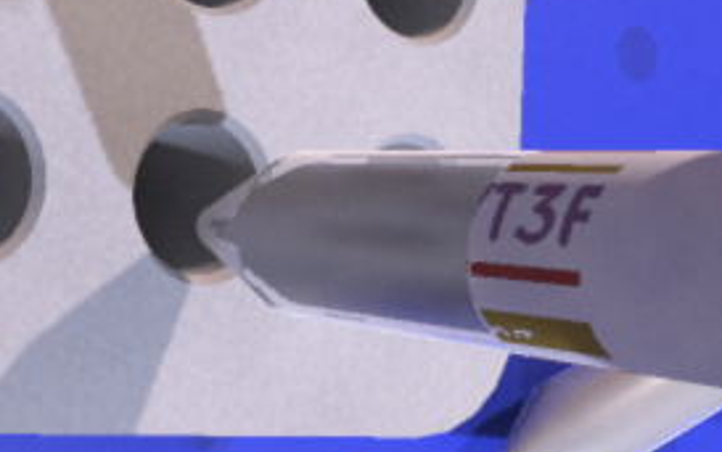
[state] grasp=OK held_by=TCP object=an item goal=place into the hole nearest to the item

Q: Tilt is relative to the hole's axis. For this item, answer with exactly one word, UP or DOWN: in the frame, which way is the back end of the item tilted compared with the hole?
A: DOWN
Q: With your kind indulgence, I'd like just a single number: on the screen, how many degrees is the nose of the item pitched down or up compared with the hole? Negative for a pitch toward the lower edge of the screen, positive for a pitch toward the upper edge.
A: +4°
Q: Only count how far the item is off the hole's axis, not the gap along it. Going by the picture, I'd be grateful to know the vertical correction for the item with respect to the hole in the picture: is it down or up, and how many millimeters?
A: Up, 2.6 mm
